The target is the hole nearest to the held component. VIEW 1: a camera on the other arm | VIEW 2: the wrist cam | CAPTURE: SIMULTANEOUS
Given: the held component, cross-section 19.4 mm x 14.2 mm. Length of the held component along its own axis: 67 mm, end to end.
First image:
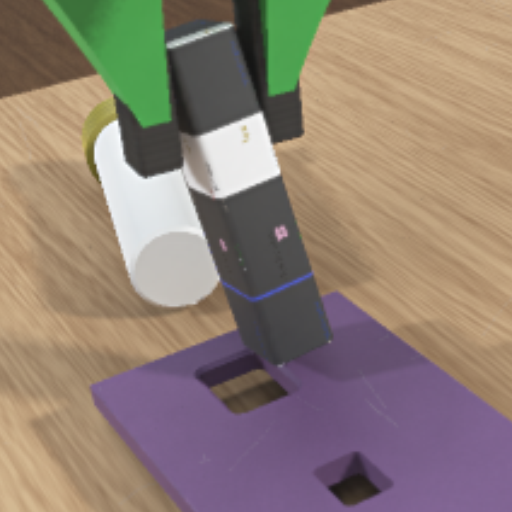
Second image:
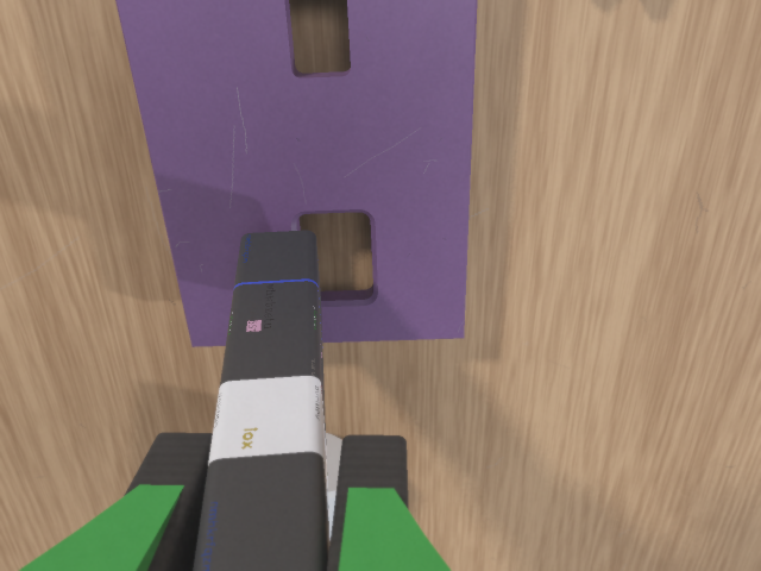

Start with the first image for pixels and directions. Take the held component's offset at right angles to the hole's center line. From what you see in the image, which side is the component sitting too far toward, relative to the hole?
The right

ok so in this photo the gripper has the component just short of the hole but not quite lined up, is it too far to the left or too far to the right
too far to the right

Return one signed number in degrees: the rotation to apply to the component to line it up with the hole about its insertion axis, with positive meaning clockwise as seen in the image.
-2

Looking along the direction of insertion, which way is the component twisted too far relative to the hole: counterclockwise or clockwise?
clockwise

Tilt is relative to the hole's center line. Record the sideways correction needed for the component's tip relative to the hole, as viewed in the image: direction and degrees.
Left, 9°

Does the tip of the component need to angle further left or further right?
Further left

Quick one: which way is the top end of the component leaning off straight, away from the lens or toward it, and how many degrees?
Away from the lens, 8°

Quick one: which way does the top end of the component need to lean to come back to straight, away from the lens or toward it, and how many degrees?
Toward the lens, 8°

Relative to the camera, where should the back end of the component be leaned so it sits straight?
Toward the camera

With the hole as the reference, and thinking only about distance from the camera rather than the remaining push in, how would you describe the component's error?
Further from the camera than the target

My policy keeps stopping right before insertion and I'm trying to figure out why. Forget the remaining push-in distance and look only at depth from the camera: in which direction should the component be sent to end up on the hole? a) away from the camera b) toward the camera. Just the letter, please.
b
